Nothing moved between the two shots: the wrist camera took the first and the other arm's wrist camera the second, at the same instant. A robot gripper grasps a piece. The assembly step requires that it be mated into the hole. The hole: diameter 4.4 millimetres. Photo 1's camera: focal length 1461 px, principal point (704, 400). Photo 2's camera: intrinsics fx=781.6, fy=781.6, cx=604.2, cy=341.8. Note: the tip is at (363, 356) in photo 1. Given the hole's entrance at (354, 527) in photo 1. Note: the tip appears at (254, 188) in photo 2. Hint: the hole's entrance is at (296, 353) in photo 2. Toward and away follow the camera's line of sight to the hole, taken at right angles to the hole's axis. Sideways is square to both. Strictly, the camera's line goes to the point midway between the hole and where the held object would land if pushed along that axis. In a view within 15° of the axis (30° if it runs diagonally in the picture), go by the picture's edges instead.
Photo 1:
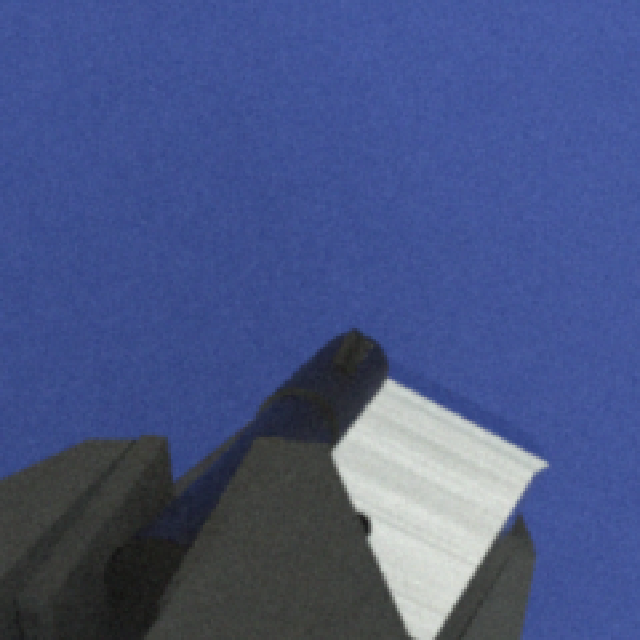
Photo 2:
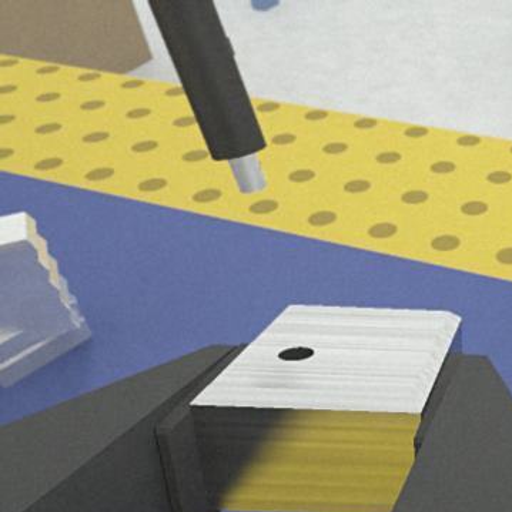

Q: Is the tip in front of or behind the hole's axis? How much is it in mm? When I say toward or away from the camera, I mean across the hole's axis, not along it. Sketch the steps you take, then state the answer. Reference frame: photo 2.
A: Photo 2: tip at (254, 188), hole at (296, 353)
Photo 1: tip at (363, 356), hole at (354, 527)
Let g be the gap along the axis, d the offset away from photo 2's camera, and s the offset to the right in photo 2
s ≈ -2.7 mm
In photo 2 it looks 24.3 mm out along the axis: 0.92 g + 0.4 d + 0.01 s = 24.3
In photo 1 it looks -18.7 mm out along the axis: 0.33 g - 0.92 d + 0.21 s = -18.7
Solving: g = 15.5 mm, d = 25.3 mm
Answer: 25.3 mm behind
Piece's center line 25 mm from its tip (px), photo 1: (312, 411)
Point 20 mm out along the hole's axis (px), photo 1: (361, 586)
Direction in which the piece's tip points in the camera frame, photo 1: [-0.03, -0.24, 0.97]
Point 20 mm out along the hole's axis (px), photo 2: (277, 196)
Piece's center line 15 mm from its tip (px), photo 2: (212, 82)
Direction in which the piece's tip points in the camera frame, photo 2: [0.15, 0.86, 0.49]
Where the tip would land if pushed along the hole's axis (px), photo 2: (267, 290)
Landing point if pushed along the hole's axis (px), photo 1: (357, 327)
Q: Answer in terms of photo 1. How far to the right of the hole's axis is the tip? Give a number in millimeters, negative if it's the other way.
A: 3.8
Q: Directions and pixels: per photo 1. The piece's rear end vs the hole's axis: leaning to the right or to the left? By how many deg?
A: 13° left
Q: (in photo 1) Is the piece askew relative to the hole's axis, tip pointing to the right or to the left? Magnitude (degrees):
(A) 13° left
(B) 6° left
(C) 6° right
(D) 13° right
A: D
